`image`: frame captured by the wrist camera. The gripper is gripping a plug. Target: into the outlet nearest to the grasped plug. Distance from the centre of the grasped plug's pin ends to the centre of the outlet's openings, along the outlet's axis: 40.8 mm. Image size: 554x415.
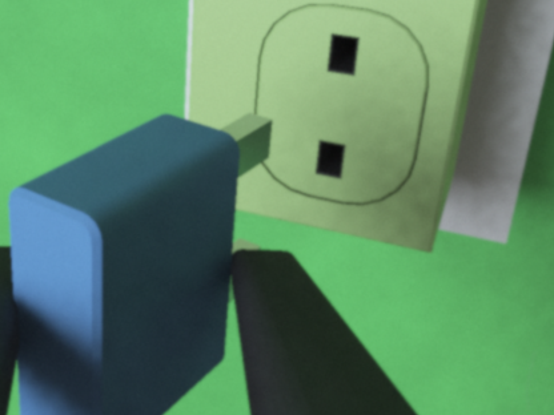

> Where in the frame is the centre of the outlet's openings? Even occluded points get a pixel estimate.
(336, 108)
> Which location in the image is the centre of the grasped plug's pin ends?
(255, 197)
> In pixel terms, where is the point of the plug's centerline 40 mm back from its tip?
(88, 316)
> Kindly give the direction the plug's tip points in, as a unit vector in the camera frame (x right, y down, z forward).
[0.59, -0.34, 0.73]
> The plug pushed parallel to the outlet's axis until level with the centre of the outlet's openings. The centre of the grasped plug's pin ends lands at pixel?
(318, 106)
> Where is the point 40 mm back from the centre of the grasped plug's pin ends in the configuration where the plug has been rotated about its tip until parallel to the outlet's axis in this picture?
(155, 343)
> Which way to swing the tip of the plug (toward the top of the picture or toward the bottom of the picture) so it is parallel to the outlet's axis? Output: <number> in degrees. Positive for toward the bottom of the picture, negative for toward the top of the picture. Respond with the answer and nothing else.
-1
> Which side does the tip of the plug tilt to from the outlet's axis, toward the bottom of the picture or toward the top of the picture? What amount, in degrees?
down, 1°
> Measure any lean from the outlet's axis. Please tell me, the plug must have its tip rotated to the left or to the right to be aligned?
To the left.
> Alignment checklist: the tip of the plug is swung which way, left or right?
right
